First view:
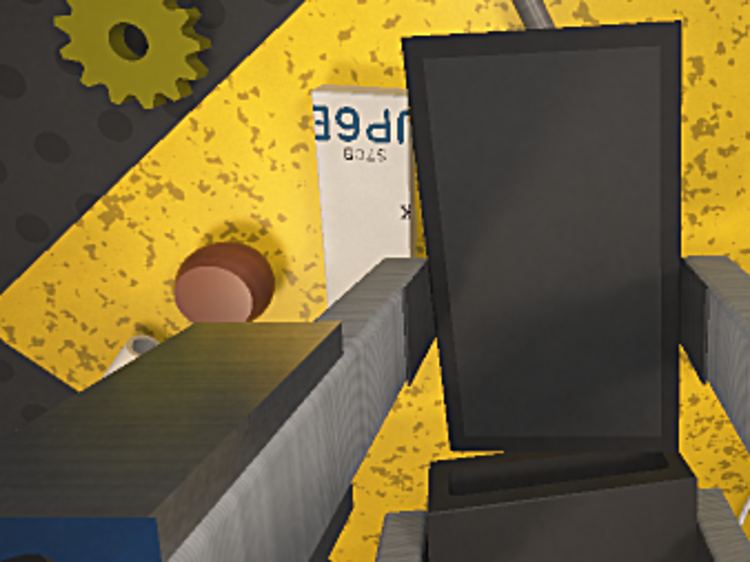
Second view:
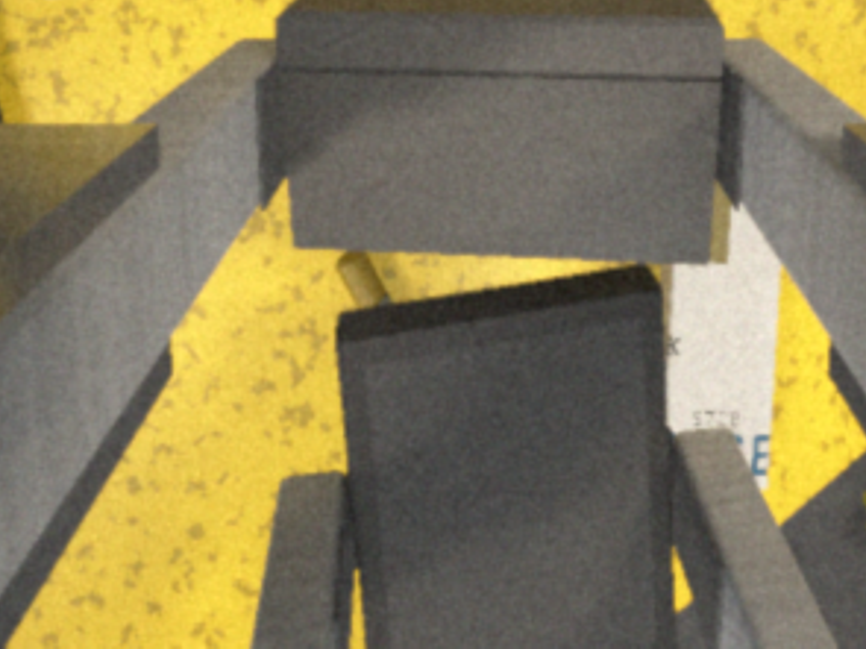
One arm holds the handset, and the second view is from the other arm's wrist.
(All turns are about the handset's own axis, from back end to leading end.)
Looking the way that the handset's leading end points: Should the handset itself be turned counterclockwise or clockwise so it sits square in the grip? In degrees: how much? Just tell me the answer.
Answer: 3 deg counterclockwise
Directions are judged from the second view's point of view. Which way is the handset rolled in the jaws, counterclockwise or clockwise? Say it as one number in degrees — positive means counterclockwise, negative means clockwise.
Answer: 3
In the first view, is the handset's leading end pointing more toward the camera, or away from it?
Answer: away
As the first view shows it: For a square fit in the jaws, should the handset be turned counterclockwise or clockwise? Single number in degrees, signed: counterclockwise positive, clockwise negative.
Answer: 3
